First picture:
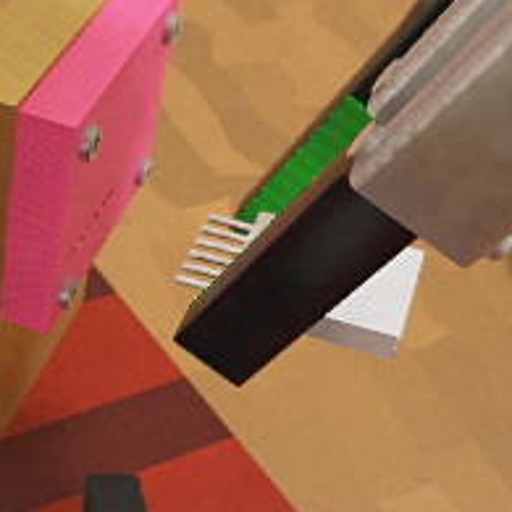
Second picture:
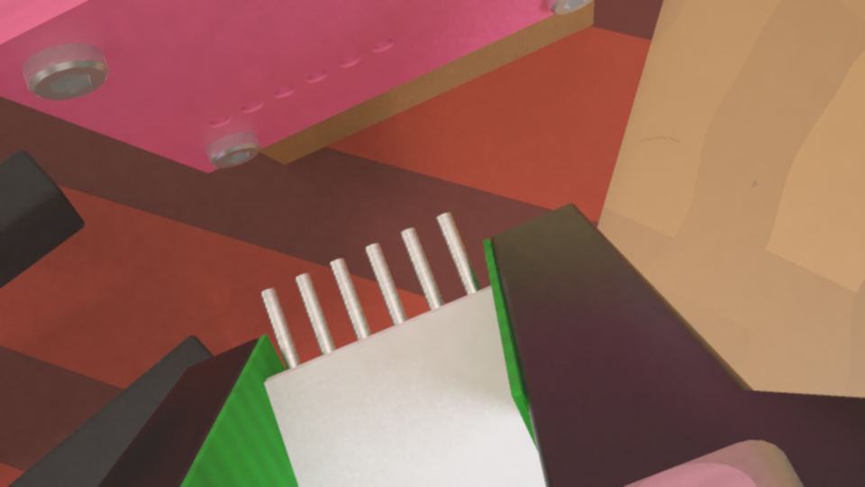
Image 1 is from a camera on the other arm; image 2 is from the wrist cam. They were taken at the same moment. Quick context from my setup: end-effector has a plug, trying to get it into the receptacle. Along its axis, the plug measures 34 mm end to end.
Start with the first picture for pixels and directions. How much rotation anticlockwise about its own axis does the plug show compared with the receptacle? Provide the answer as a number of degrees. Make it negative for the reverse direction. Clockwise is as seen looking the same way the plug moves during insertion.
0
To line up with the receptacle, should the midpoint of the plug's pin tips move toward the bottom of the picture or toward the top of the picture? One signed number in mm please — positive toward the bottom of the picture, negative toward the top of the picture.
1.5
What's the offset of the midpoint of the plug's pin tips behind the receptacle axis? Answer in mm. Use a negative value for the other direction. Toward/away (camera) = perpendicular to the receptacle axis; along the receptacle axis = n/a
-2.0
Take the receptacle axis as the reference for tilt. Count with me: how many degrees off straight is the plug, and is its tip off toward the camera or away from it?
3 degrees, away from the camera.
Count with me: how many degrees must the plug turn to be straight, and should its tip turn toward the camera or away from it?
3 degrees, toward the camera.
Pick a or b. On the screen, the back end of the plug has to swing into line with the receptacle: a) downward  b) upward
a
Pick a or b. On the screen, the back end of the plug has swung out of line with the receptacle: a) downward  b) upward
b
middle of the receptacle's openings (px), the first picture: (91, 223)
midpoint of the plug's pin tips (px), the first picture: (193, 246)
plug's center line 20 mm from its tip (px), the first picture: (317, 279)
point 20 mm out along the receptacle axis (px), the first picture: (206, 260)
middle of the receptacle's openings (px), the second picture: (300, 84)
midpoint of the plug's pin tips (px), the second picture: (354, 253)
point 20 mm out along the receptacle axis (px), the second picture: (377, 277)
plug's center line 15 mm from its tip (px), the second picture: (413, 412)
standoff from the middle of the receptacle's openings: 17.5 mm
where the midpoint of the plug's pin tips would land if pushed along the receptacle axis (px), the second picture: (286, 80)
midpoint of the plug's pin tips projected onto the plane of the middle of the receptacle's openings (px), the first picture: (92, 214)
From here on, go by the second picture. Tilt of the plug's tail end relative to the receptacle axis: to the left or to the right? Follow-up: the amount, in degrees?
1° left
